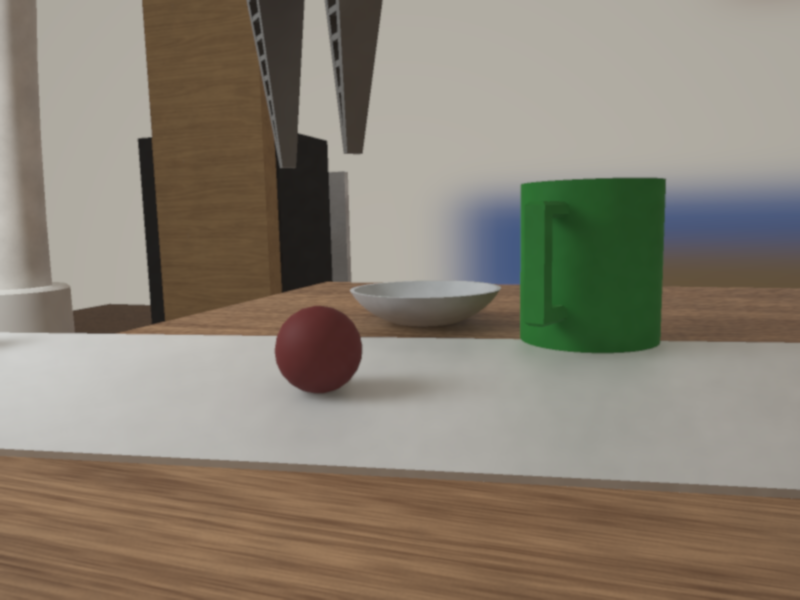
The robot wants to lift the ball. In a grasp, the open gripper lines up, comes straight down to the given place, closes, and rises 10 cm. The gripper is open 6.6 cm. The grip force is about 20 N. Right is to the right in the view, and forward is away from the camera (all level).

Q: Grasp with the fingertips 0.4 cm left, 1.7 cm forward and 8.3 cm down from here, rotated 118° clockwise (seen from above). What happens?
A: It slips out as the fingers close.
